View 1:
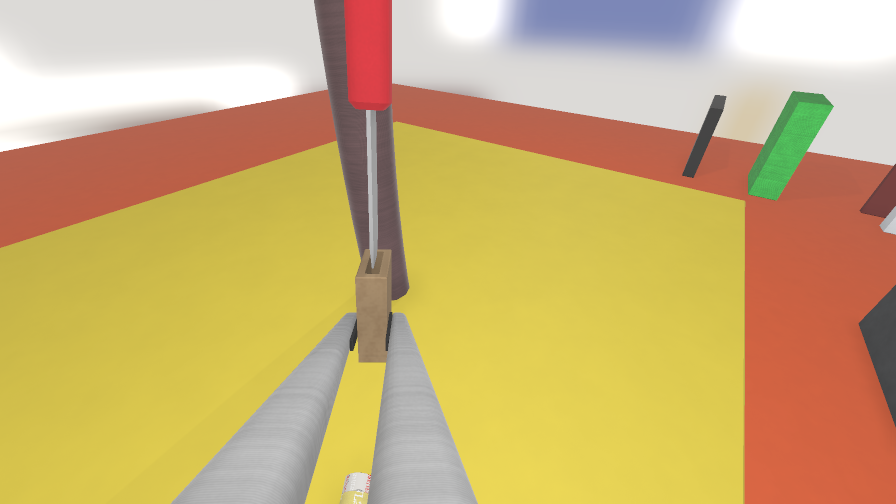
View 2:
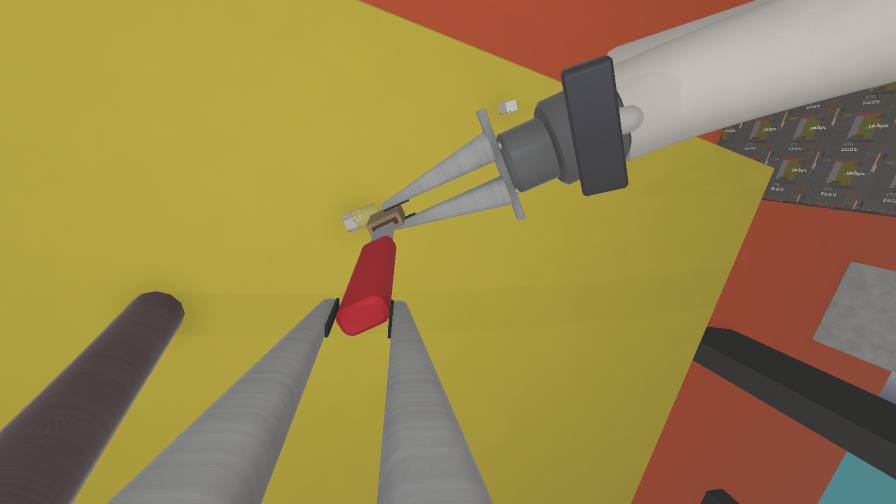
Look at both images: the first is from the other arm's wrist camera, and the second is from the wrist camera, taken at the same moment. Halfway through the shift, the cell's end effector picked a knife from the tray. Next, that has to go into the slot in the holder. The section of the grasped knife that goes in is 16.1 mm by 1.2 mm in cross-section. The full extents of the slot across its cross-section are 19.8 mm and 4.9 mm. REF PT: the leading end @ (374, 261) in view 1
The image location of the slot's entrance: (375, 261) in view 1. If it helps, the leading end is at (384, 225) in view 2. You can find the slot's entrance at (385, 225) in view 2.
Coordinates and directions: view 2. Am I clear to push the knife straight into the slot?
Yes. It's lined up and straight, so push it straight in.

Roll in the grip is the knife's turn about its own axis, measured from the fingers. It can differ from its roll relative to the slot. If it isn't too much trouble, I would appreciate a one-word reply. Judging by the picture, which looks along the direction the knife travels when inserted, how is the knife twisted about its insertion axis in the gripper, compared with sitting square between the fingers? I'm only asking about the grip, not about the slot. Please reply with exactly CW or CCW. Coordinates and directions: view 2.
CCW

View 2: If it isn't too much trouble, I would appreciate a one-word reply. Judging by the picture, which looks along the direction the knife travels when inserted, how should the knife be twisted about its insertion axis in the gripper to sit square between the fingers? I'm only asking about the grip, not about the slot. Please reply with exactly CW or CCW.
CW
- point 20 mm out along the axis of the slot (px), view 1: (374, 209)
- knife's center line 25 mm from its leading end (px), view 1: (373, 194)
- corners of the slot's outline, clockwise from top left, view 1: (371, 251), (384, 251), (379, 273), (364, 273)
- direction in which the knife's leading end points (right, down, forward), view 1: [-0.06, 0.92, 0.39]
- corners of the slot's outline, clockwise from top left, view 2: (371, 227), (395, 216), (398, 222), (374, 233)
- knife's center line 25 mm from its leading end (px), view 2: (382, 235)
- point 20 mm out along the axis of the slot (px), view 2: (382, 232)
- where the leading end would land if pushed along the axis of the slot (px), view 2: (384, 225)
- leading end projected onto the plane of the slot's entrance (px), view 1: (374, 261)
